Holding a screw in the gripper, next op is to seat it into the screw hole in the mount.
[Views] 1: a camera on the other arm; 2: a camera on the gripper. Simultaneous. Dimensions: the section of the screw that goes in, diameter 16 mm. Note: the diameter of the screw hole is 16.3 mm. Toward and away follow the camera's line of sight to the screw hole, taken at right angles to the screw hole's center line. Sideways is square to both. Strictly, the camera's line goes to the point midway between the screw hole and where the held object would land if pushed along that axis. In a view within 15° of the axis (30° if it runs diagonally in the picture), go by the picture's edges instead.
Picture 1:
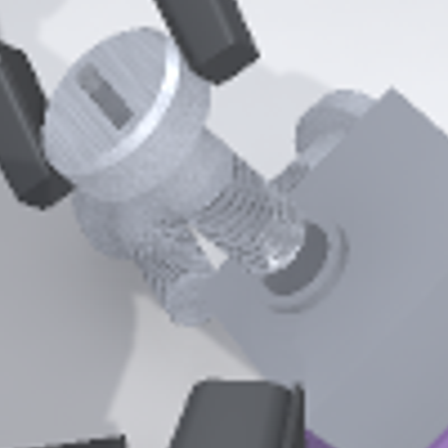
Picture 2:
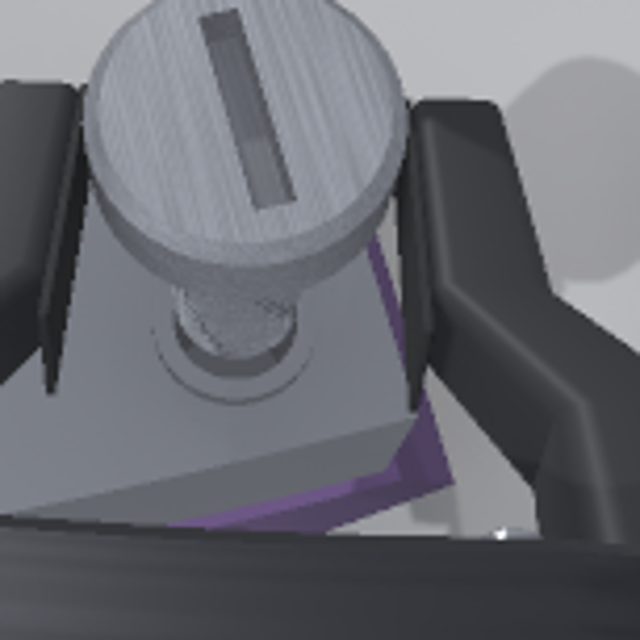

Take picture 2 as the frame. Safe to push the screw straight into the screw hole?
Yes. It's lined up and straight, so guide it straight in.
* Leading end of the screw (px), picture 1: [274, 241]
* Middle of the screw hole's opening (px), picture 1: [294, 258]
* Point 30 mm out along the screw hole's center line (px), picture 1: [202, 184]
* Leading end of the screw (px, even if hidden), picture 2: [237, 301]
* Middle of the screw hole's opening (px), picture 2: [235, 320]
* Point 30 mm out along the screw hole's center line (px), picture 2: [245, 232]
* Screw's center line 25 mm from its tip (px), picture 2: [240, 225]
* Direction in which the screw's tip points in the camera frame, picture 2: [0.04, 0.47, 0.88]
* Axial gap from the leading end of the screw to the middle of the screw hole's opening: 7.0 mm
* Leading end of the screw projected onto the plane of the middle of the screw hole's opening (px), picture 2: [234, 319]
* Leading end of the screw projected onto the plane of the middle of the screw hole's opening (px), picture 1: [294, 258]

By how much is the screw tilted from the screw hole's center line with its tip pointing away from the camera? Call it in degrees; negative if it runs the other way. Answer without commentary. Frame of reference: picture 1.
0
